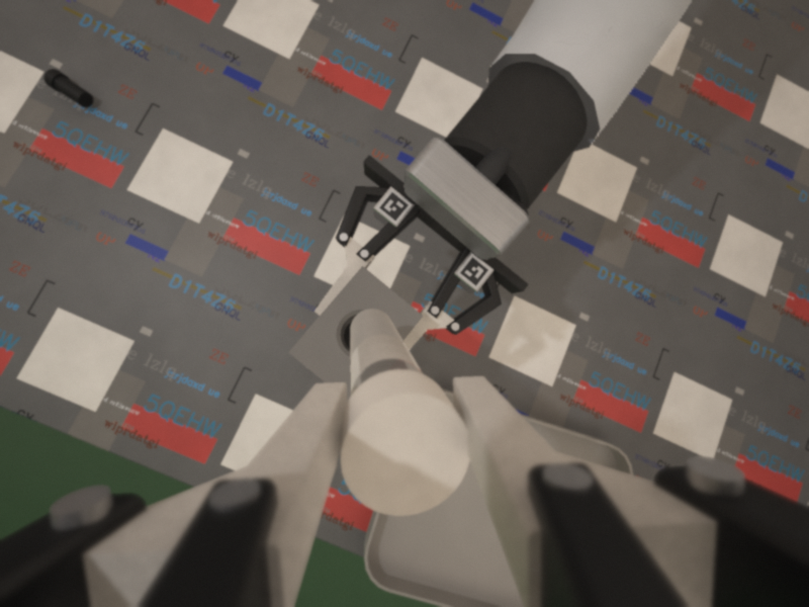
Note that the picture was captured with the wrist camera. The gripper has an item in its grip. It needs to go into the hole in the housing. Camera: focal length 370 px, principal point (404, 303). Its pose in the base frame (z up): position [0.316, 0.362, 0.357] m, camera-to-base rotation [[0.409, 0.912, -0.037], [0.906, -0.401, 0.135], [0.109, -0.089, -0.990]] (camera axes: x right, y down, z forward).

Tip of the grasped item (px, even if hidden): (371, 329)
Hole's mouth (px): (361, 334)
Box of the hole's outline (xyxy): [340, 313, 382, 355]
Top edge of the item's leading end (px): (372, 310)
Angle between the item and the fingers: 7.4 degrees
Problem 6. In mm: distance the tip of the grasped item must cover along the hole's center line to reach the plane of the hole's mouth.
Hard to tell from nearly end-on: about 20 to 40 mm. A side view would settle it.
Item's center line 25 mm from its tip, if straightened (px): (373, 327)
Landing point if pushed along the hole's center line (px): (370, 331)
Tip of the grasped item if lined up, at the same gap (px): (361, 333)
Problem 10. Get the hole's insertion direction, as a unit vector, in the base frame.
[0.01, -0.02, -1.00]
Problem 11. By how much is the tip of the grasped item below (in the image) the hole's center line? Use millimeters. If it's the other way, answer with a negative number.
-1.7
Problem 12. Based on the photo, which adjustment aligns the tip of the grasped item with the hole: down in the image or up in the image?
Down
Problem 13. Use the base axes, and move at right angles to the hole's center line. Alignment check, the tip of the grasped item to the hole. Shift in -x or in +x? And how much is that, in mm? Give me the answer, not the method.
0.2 mm -x
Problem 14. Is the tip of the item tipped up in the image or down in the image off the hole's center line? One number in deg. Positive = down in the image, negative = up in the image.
-14.3
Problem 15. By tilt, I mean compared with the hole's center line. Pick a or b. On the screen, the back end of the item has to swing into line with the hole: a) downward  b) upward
b
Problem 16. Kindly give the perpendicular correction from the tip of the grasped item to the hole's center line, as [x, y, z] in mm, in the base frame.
[-0.2, -4.6, 0.1]
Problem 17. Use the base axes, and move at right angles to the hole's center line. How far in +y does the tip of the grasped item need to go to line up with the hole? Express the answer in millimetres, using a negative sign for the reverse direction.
-4.6
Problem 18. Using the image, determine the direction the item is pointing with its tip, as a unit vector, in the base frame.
[-0.23, 0.06, -0.97]
